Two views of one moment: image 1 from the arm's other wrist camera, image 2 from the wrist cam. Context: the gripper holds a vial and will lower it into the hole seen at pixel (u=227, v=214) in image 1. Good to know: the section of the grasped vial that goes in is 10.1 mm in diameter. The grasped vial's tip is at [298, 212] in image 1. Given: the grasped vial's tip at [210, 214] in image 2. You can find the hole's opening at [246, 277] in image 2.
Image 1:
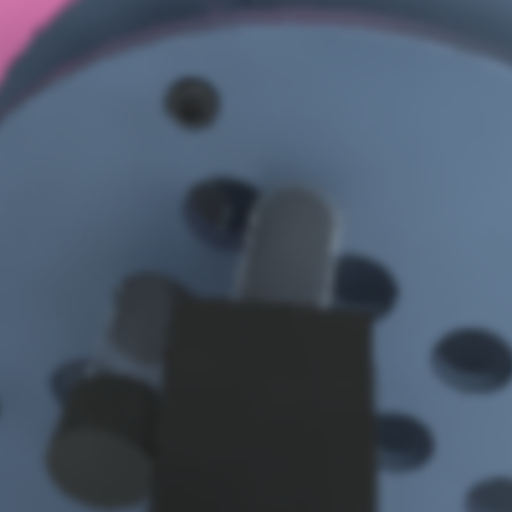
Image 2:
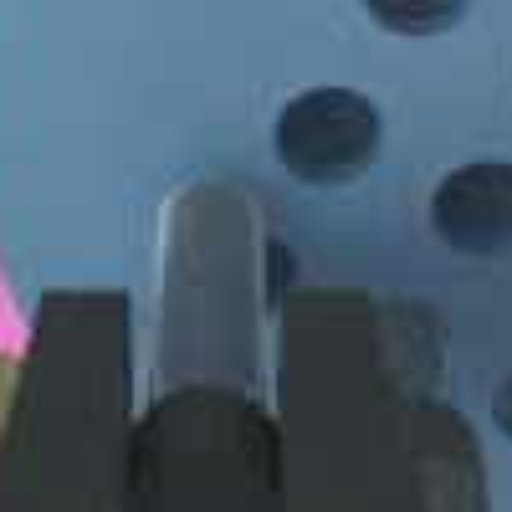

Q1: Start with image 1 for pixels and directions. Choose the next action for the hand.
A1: Shift the vial 7.7 mm left and 4.8 mm away from the camera. Then slide it straight in.
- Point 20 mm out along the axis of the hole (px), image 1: [193, 324]
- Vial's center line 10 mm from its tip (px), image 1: [287, 265]
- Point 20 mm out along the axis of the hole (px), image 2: [250, 387]
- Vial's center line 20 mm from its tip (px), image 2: [208, 316]
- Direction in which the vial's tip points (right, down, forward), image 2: [0.01, -0.54, 0.84]
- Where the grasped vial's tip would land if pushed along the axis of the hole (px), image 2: [210, 204]
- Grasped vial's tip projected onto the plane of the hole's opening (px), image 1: [301, 201]
